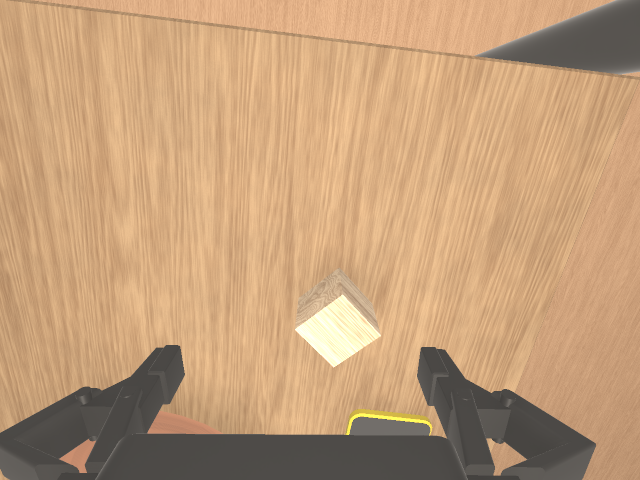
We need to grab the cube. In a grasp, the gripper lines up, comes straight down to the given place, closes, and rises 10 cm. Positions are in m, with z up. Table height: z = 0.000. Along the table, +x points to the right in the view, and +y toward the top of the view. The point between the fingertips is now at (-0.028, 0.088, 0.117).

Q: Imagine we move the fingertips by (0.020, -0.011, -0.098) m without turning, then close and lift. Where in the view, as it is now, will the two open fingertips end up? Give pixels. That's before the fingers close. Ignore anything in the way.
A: (266, 279) and (407, 280)

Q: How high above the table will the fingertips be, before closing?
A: 0.019 m

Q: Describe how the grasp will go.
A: It slips out as the fingers close.

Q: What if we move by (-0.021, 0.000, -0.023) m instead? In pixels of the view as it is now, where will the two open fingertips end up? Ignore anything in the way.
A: (159, 327) and (363, 329)

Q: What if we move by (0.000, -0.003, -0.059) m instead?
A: (222, 296) and (390, 297)

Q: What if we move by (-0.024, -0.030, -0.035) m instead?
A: (172, 361) and (353, 362)

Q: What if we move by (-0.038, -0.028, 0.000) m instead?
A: (107, 410) and (327, 411)

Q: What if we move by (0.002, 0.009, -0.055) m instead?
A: (222, 281) and (397, 282)

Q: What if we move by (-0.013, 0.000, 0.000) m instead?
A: (151, 360) and (387, 361)

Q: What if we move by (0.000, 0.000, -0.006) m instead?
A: (188, 351) and (414, 352)
